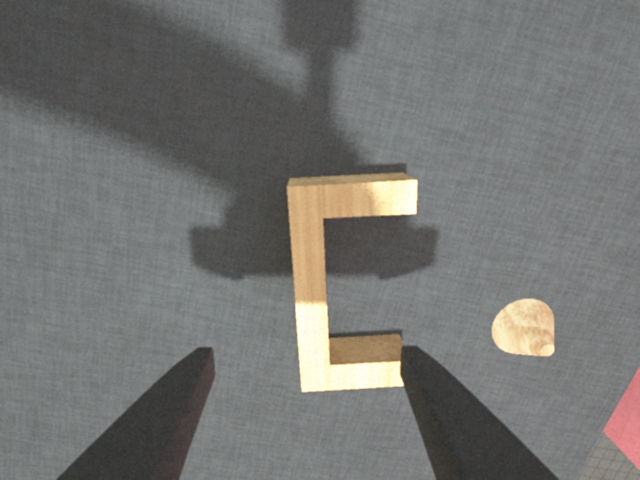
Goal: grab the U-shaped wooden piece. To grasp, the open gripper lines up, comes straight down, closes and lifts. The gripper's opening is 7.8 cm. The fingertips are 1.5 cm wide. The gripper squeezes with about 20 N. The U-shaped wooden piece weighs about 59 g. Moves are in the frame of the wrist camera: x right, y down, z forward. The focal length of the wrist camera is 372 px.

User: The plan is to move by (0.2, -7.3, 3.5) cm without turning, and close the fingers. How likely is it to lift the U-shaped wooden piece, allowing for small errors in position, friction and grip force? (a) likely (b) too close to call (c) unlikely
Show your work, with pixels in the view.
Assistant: Open fingertips: (237, 195) and (388, 196)
Their height above the table: 1.8 cm
Way in: a finger hits the U-shaped wooden piece at (394, 187).
Answer: c

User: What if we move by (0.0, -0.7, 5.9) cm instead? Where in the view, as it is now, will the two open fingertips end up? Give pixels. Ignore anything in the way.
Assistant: (243, 315) and (378, 314)

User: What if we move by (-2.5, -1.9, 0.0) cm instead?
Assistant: (154, 314) and (341, 313)

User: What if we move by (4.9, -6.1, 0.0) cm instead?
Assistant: (331, 215) and (515, 216)

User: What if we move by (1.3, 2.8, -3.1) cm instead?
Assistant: (227, 476) and (459, 471)

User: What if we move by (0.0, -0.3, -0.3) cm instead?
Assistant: (212, 355) and (401, 353)

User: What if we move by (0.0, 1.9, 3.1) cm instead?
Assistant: (232, 379) and (386, 377)
